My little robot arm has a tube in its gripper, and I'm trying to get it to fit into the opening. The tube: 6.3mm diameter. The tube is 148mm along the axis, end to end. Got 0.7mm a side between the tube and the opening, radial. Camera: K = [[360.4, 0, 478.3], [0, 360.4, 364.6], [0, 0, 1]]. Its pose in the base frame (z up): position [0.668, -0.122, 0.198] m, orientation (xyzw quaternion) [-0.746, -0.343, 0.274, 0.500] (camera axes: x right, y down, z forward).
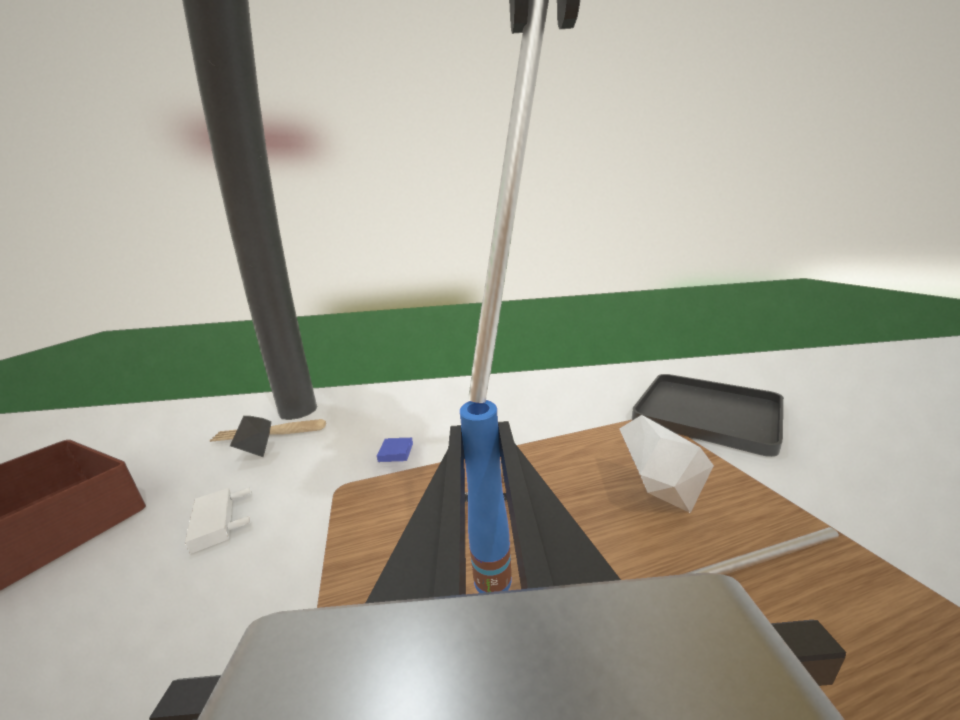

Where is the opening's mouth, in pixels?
[478, 408]
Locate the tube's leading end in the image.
[476, 400]
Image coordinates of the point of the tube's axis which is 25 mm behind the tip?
[487, 329]
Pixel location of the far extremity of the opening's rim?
[477, 402]
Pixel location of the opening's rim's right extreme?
[489, 407]
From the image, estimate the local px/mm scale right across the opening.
2.9
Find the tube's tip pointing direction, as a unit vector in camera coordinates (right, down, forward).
[-0.15, 0.97, 0.17]
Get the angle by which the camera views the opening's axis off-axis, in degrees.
57
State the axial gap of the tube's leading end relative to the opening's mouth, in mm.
1
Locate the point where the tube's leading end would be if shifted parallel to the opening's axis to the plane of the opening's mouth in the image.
[477, 403]
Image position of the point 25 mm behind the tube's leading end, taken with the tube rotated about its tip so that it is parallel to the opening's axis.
[471, 333]
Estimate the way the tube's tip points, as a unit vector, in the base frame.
[0.01, -0.28, -0.96]
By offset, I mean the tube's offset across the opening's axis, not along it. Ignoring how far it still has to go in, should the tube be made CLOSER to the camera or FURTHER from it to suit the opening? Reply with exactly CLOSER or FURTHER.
CLOSER
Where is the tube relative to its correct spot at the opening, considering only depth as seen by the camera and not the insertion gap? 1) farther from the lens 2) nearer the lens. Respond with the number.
1
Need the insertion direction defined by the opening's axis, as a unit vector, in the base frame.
[-0.07, 0.06, -1.00]
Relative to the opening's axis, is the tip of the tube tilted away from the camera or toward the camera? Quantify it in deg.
16 deg toward
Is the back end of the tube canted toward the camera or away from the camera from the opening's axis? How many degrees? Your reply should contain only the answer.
16 deg away
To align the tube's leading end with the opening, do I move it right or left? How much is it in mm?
0 mm
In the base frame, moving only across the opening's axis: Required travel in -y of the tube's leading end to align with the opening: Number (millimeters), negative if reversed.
+2
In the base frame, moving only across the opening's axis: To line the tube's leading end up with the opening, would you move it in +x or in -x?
+x
